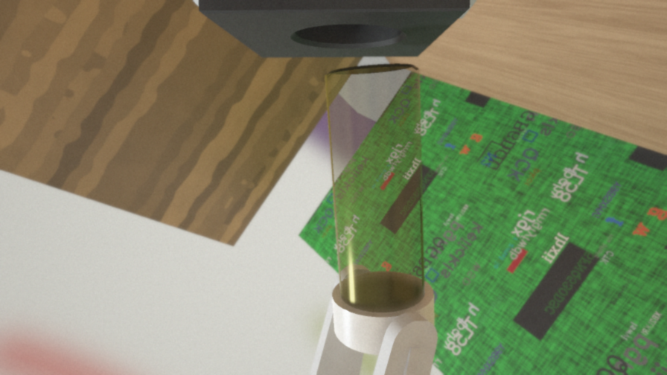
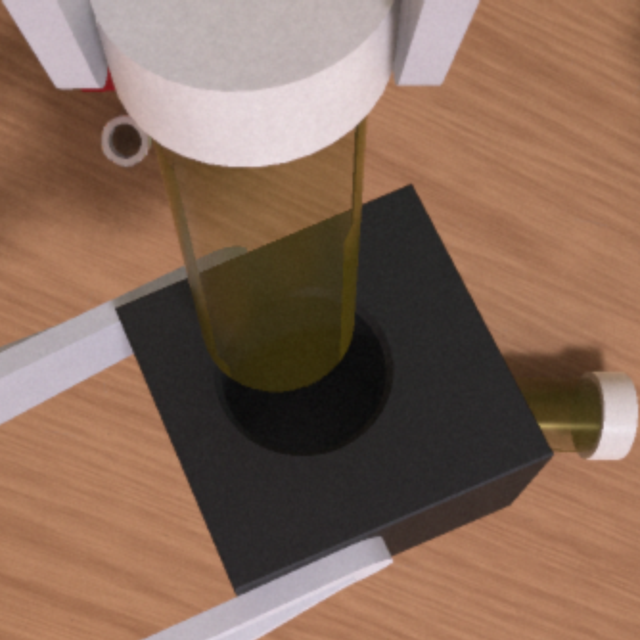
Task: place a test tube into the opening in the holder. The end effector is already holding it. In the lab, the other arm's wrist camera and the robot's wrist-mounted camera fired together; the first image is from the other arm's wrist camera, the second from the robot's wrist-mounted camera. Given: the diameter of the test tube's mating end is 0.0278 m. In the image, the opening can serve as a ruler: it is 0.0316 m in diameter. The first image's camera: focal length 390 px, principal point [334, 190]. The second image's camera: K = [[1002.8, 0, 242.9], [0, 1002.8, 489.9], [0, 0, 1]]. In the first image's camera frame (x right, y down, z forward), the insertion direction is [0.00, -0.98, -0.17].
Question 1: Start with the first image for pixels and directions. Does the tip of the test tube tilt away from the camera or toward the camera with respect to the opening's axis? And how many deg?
toward, 1°

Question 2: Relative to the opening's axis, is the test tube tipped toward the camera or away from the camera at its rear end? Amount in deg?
away, 1°

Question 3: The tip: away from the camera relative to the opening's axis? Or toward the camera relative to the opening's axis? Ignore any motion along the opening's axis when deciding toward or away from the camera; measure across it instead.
toward

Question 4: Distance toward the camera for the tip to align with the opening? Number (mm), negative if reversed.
-2

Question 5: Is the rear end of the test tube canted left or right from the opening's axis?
right

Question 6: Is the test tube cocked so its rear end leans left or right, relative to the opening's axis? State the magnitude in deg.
right, 4°

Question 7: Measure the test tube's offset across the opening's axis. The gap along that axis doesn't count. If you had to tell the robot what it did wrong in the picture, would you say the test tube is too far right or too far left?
I'd say it's too far right.

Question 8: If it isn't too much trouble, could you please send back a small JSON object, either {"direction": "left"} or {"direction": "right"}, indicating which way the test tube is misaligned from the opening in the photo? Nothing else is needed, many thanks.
{"direction": "right"}
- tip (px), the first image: [371, 69]
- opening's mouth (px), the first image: [348, 38]
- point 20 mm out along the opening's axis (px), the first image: [347, 106]
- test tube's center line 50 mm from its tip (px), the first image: [379, 231]
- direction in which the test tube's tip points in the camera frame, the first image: [-0.07, -0.98, -0.19]
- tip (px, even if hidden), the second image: [277, 323]
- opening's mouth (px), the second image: [303, 369]
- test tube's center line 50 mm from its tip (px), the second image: [262, 154]
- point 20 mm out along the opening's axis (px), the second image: [301, 328]
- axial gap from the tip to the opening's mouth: 9 mm
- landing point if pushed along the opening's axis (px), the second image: [279, 342]
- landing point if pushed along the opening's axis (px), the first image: [371, 36]

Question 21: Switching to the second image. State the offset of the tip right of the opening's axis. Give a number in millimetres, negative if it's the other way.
-4
